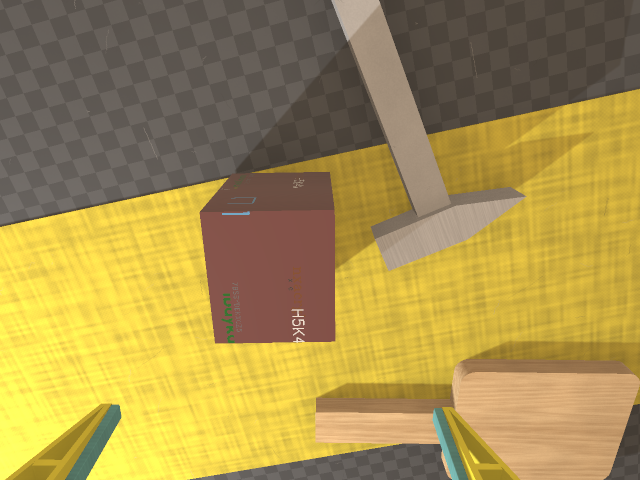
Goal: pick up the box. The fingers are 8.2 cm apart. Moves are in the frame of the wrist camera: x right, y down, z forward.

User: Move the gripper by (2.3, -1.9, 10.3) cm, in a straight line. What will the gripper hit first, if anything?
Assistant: The box

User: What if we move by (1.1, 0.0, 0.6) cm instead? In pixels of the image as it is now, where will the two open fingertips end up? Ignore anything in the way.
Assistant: (172, 401) and (468, 405)

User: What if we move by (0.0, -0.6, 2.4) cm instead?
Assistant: (155, 360) and (413, 363)
